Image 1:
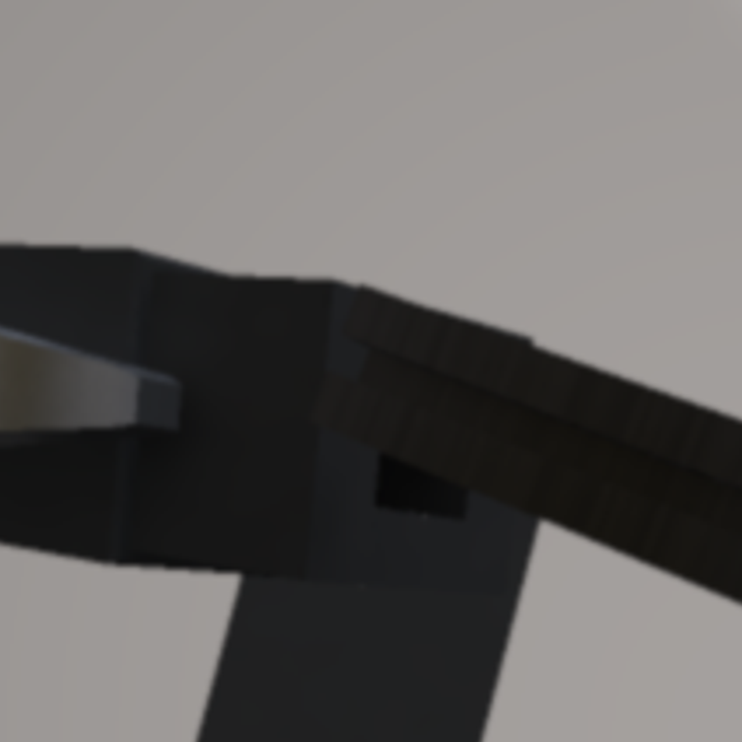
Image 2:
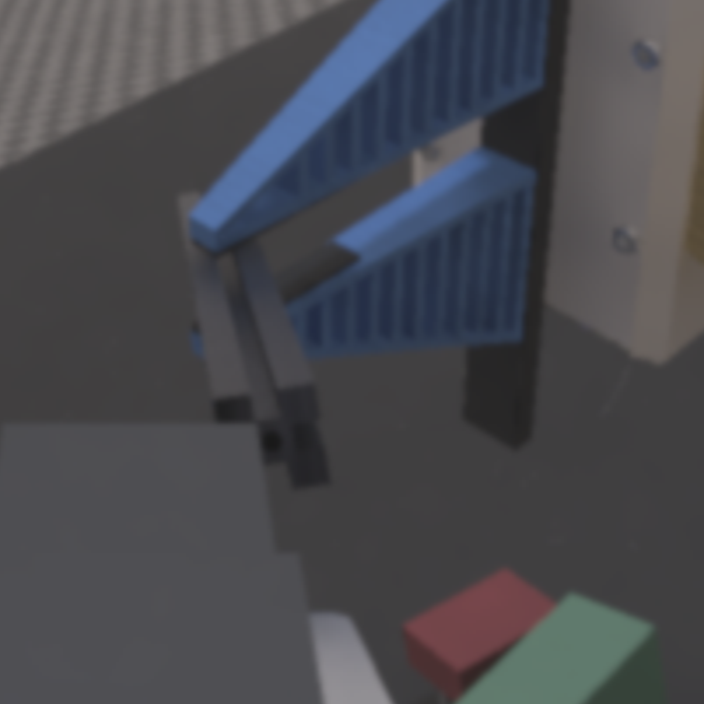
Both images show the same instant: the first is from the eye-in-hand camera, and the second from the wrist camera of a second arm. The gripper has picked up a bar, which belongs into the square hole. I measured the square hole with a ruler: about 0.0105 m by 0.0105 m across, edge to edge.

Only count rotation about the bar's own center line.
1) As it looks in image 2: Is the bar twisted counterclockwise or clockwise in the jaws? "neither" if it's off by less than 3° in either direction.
counterclockwise
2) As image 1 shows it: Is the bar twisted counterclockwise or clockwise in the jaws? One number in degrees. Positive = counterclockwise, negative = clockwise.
-6.9
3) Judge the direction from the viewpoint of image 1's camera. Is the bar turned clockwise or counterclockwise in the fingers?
clockwise
